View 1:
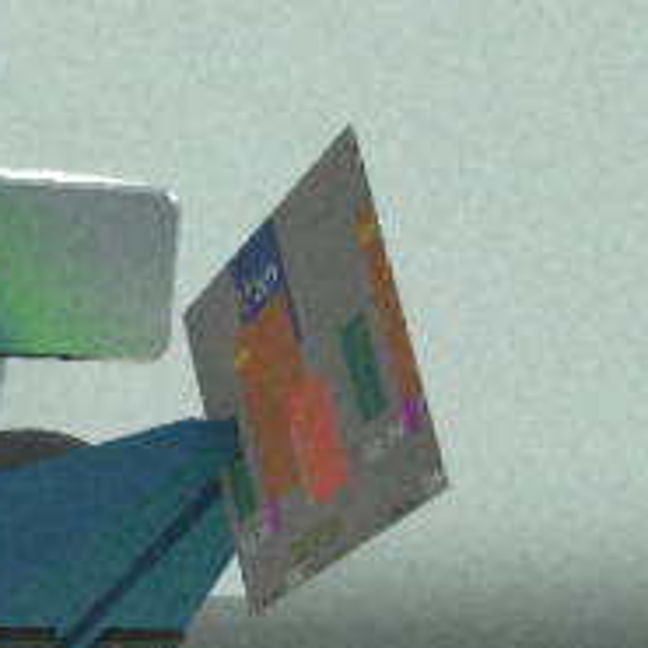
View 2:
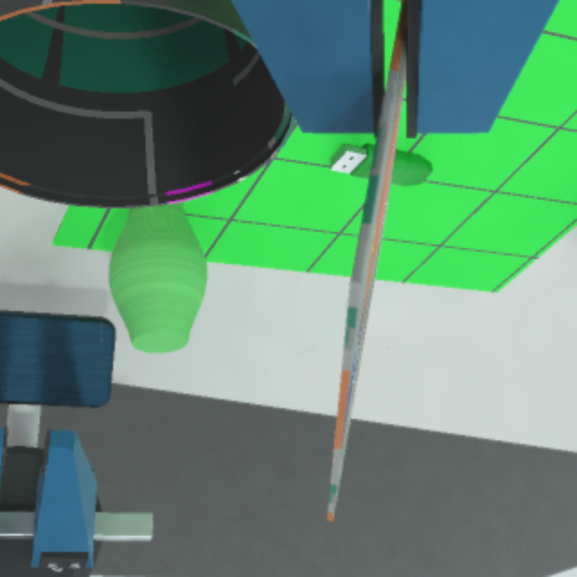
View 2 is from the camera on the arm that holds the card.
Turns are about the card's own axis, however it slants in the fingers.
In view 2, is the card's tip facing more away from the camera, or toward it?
Away
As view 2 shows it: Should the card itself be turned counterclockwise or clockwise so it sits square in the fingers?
Counterclockwise
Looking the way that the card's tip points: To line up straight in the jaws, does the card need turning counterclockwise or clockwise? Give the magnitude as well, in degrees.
Counterclockwise, 8 degrees
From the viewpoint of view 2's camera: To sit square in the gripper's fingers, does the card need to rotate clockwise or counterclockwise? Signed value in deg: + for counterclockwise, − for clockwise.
+8
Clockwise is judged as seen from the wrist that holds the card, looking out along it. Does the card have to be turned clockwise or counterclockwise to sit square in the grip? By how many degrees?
Counterclockwise, 8 degrees
